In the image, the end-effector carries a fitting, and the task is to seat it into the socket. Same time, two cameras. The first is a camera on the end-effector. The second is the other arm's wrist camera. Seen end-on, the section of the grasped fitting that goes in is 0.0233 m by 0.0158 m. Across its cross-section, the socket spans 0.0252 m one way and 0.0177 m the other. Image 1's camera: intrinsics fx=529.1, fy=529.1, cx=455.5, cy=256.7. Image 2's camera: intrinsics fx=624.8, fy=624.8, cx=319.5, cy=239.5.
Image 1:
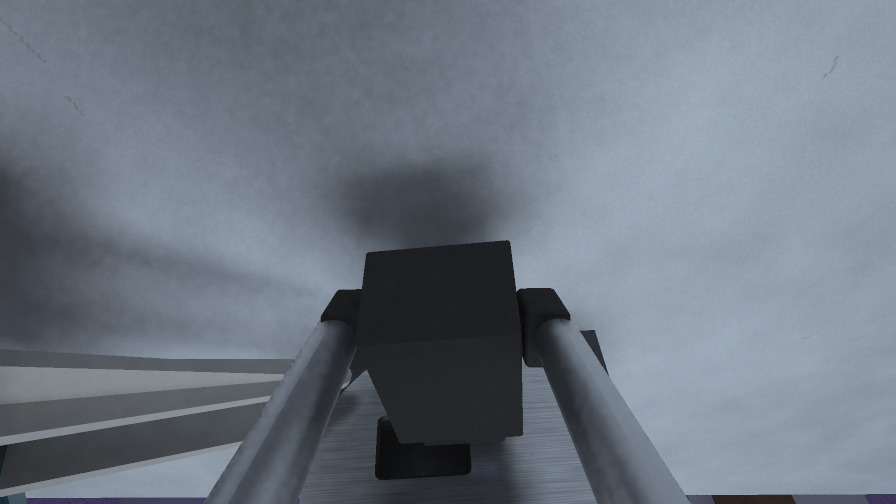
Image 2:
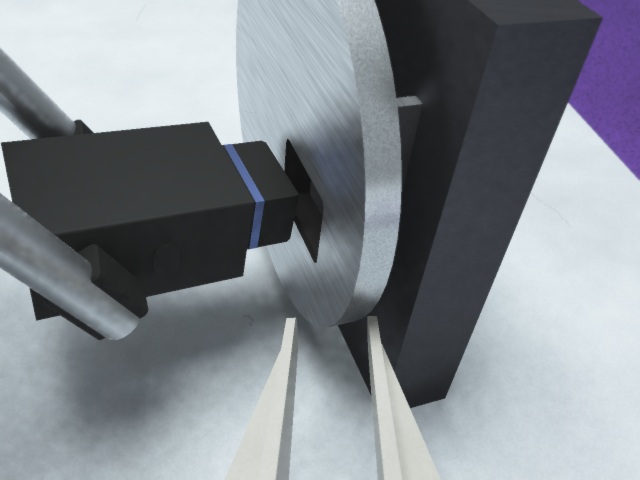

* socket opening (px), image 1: (422, 444)
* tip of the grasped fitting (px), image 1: (464, 418)
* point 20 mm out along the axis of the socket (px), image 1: (419, 408)
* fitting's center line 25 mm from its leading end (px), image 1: (455, 377)
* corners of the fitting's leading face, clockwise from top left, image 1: (428, 397), (499, 393), (503, 441), (427, 445)
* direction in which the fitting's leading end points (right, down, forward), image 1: [0.10, 0.66, 0.74]
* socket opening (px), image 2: (301, 200)
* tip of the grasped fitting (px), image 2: (277, 190)
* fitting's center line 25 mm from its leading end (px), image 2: (184, 204)
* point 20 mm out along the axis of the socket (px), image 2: (220, 212)
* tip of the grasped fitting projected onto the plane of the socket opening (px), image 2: (284, 189)
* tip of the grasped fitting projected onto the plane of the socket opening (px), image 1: (464, 421)

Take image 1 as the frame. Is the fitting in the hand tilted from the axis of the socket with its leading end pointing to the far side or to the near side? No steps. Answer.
far side

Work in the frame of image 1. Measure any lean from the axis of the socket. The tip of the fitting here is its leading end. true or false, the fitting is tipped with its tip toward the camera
false

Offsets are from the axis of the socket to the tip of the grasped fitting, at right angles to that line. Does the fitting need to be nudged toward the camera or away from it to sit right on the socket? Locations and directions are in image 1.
Toward it

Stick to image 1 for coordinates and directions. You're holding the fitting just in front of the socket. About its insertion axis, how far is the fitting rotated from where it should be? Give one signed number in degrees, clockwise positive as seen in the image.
+2°

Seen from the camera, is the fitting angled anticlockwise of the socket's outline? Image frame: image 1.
No

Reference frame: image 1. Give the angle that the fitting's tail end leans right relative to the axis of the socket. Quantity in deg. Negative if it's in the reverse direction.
-6

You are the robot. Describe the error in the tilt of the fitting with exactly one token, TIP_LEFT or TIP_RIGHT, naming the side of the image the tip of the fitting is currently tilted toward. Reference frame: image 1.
TIP_RIGHT

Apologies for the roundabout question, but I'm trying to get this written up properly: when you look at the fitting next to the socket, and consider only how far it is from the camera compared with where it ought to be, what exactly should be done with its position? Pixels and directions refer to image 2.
Move it closer to the camera

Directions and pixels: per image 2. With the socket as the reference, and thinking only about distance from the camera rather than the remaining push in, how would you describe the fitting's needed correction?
Closer to the camera
